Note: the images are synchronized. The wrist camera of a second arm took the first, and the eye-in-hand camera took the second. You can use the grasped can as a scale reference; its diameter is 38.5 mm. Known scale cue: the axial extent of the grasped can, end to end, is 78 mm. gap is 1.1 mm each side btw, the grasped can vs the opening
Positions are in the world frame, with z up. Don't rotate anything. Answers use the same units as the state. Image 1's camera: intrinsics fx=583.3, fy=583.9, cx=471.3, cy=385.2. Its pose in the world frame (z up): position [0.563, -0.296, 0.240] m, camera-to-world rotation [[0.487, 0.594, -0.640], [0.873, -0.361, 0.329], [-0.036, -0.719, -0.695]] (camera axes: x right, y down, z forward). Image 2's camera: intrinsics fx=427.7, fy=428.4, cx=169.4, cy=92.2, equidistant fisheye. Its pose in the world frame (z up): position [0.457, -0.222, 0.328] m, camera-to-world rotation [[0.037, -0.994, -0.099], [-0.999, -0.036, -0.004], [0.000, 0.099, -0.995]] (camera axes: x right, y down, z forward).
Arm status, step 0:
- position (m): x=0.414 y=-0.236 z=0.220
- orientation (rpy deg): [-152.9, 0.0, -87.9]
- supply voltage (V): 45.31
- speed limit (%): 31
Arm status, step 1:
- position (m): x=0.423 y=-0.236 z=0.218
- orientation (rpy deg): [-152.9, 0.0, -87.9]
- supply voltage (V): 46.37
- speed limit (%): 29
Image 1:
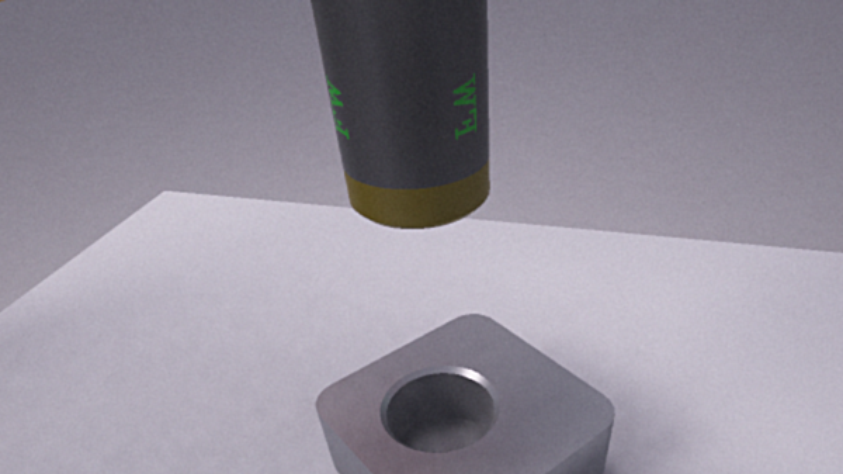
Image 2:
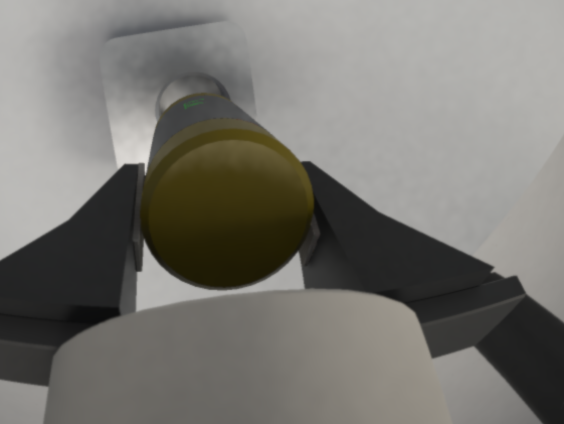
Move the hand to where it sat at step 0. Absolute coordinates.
x=0.414 y=-0.236 z=0.220
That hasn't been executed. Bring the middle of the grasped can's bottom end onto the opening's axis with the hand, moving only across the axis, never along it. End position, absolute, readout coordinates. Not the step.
x=0.424 y=-0.237 z=0.218
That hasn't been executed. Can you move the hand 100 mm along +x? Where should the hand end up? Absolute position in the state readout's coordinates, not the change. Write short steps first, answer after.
Now at x=0.423 y=-0.236 z=0.218
Move by x=0.100 y=0.000 z=0.000
x: 0.423 + 0.100 = 0.523
y: -0.236 + 0.000 = -0.236
z: 0.218 + 0.000 = 0.218
Final answer: x=0.523 y=-0.236 z=0.218
